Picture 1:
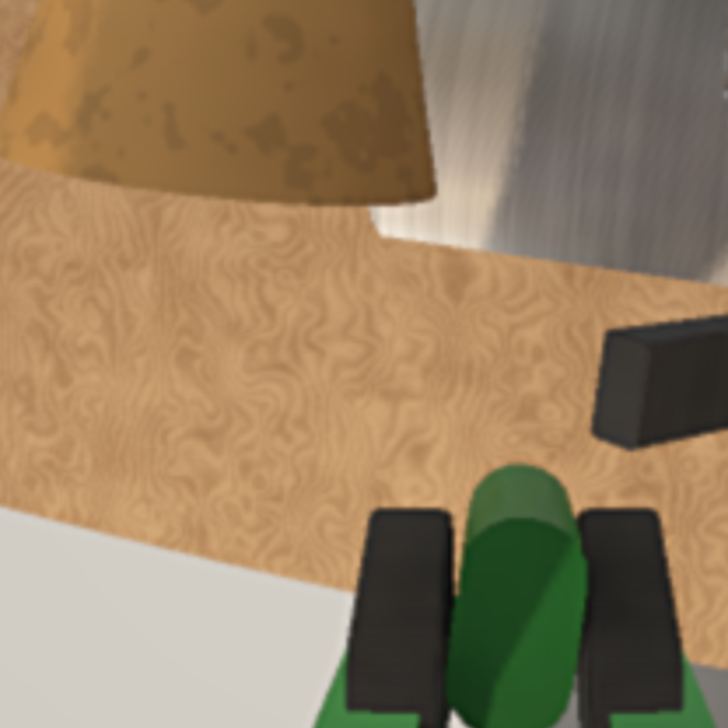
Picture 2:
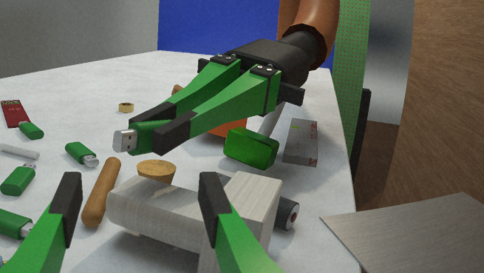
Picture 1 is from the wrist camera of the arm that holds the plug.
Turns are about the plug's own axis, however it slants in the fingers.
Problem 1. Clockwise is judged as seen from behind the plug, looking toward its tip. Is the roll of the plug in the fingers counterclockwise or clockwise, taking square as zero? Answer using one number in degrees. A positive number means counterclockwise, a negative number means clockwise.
-7

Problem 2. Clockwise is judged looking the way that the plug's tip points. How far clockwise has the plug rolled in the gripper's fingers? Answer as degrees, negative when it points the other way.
7

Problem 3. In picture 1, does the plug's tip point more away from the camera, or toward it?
away

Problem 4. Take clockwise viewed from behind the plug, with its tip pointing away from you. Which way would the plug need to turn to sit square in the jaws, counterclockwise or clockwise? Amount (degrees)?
7 deg counterclockwise
